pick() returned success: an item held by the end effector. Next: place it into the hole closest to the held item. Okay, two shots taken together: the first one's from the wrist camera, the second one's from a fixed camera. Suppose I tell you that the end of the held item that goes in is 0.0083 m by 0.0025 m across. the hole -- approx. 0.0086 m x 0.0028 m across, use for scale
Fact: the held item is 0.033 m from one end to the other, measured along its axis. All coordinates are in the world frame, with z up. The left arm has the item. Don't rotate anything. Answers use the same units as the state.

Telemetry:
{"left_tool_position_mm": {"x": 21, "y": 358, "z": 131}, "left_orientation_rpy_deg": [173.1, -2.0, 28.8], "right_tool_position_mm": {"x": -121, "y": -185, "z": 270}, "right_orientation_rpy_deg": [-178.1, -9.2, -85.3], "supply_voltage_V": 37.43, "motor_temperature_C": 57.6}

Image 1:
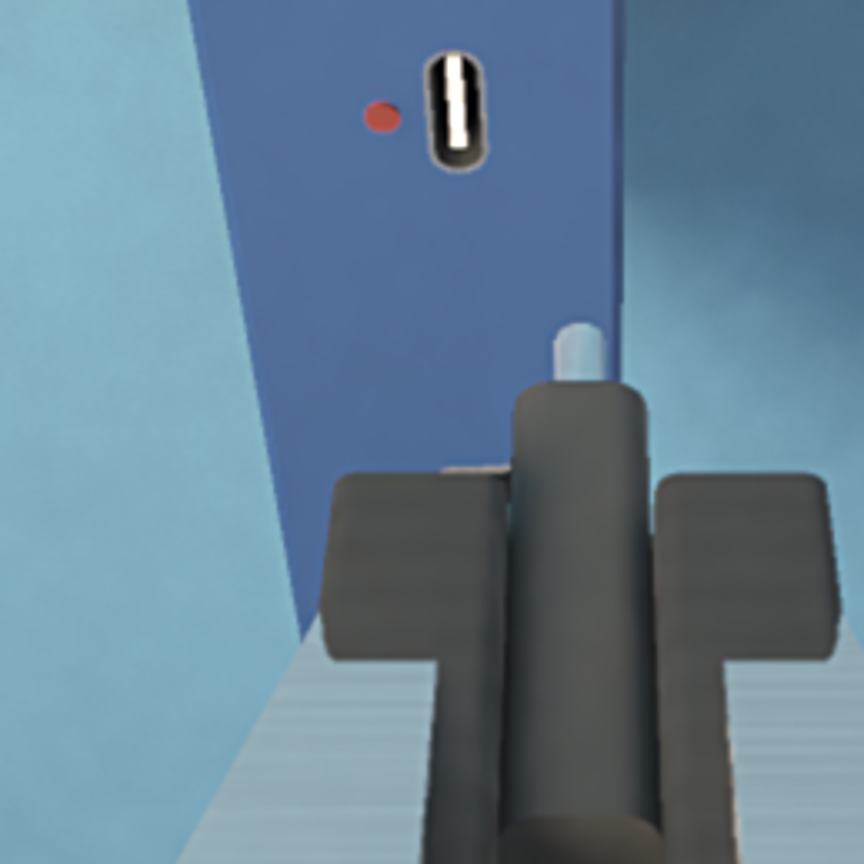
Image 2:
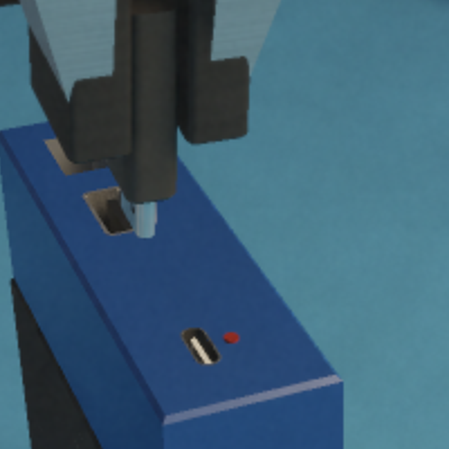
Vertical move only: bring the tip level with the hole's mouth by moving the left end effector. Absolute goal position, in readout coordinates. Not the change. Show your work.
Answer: Now at {"x": 21, "y": 358, "z": 131}
Move by {"x": 0, "y": 0, "z": -19}
x: 21 + 0 = 21
y: 358 + 0 = 358
z: 131 - 19 = 112
Answer: {"x": 21, "y": 358, "z": 112}
